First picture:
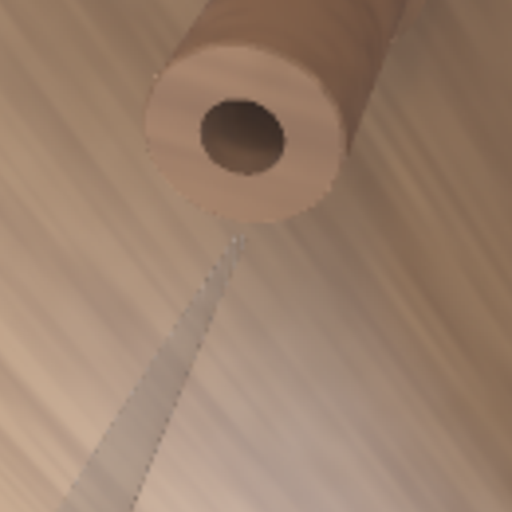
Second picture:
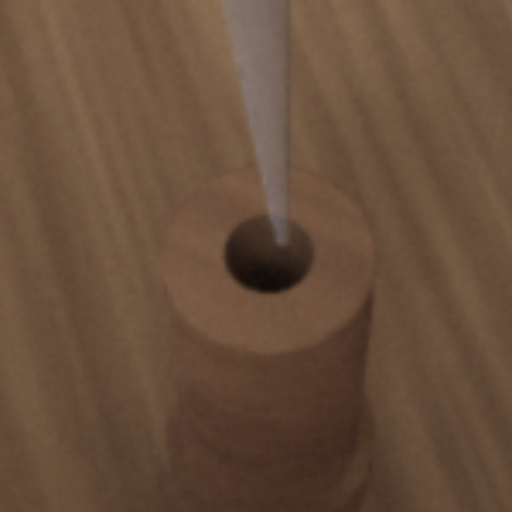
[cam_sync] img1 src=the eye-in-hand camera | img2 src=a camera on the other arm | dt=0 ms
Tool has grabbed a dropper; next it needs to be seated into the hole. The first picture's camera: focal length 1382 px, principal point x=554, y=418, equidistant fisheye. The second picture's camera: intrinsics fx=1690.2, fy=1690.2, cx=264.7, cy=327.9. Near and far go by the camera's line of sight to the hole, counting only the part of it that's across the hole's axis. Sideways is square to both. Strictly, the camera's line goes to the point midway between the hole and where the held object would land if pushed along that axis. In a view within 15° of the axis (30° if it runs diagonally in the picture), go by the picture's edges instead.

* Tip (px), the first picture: x=239, y=239
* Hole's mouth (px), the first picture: x=242, y=137
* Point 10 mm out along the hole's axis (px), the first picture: x=215, y=190
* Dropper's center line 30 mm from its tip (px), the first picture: x=125, y=454
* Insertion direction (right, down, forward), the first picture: [0.07, -0.65, 0.75]
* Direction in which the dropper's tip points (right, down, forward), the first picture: [0.13, -0.65, 0.75]
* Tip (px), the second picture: x=283, y=240
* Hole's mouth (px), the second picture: x=269, y=253
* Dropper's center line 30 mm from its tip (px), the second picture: x=259, y=31
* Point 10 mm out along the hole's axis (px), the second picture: x=268, y=199
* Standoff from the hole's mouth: 11 mm
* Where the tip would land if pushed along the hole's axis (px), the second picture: x=282, y=299
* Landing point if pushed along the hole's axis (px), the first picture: x=267, y=178
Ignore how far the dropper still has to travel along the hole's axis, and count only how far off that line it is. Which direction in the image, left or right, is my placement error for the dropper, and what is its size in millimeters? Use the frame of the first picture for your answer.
Right, 4 mm
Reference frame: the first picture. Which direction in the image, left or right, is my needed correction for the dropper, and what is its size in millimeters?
Left, 4 mm
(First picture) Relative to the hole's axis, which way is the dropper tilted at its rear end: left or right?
Left
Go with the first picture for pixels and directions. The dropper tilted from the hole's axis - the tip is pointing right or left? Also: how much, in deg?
Right, 3 degrees
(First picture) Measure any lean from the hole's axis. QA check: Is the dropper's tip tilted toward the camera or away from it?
The tip is tilted 2° toward the camera.
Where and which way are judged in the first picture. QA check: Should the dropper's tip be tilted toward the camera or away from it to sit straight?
The tip should be tilted 2° away from the camera.
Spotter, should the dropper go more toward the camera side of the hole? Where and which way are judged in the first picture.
Yes
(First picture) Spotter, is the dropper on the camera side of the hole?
No
